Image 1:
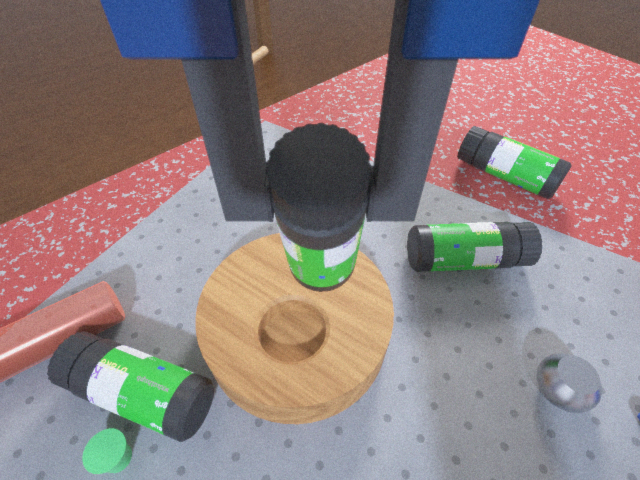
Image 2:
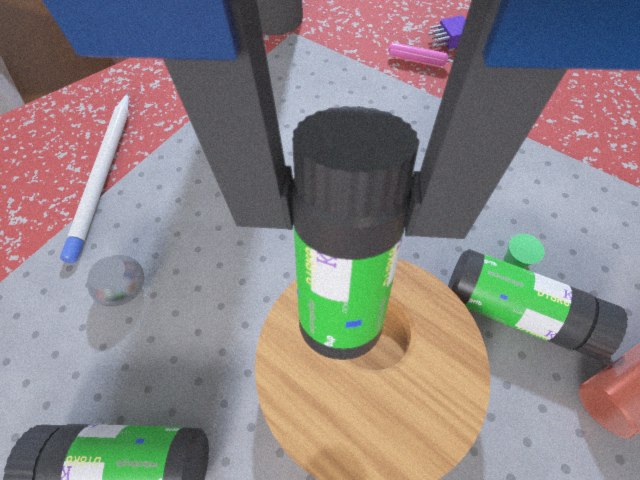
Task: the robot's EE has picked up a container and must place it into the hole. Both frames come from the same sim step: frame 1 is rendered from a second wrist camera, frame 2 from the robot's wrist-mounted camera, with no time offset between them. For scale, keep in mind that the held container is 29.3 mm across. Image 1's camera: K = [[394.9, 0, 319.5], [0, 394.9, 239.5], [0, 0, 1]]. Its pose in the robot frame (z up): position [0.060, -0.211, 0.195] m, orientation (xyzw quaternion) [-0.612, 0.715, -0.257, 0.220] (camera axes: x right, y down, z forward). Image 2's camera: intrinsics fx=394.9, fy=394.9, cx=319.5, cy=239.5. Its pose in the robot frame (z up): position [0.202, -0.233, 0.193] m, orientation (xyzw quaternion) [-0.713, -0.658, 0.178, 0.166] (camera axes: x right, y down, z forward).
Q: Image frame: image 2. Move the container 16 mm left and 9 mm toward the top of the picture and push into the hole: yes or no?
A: No. That move goes the wrong way. Tilt the container's top 2° left and 17° toward the bottom of the picture, pivoting on its lower end. Shift the container 16 mm right and 9 mm toward the top of the picture. Then slide it straight in.
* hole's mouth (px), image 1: [291, 327]
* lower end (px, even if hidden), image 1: [322, 260]
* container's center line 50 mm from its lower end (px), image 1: [320, 208]
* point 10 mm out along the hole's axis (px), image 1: [290, 318]
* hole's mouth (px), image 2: [373, 330]
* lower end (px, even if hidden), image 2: [340, 324]
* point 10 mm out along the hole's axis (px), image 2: [375, 324]
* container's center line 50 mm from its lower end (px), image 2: [348, 220]
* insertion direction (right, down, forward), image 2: [0.04, 0.47, 0.88]
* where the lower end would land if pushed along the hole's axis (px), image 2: [339, 351]
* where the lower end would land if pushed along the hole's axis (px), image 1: [321, 309]
